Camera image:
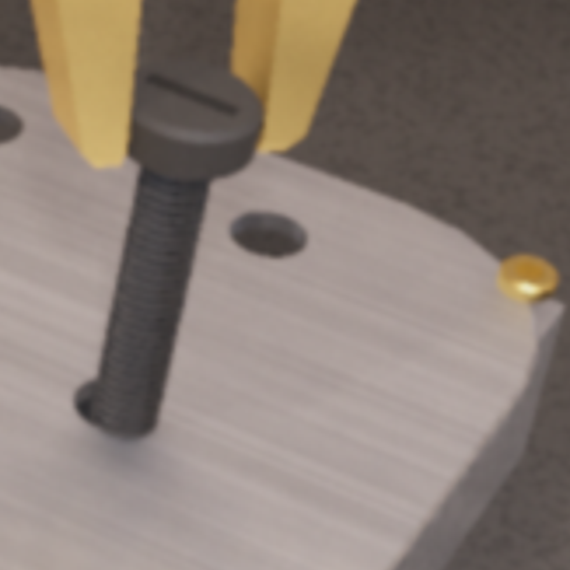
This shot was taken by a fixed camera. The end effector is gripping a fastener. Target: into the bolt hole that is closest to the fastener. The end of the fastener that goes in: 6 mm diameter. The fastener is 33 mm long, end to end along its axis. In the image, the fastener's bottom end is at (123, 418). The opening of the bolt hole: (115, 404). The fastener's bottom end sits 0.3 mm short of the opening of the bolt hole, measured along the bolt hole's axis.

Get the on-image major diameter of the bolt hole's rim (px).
86
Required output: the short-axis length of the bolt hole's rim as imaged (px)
54
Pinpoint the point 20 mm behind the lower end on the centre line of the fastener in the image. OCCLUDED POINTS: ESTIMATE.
(164, 227)
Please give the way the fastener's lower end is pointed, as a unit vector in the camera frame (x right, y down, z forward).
[-0.09, 0.76, 0.65]
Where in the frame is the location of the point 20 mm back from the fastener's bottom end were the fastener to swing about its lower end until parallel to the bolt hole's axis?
(153, 228)
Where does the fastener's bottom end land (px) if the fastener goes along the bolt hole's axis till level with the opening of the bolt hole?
(123, 421)
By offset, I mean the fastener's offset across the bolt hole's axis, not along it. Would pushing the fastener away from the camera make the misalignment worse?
No
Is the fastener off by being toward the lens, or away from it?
Toward the lens, 2.1 mm.
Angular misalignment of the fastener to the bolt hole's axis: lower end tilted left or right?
left
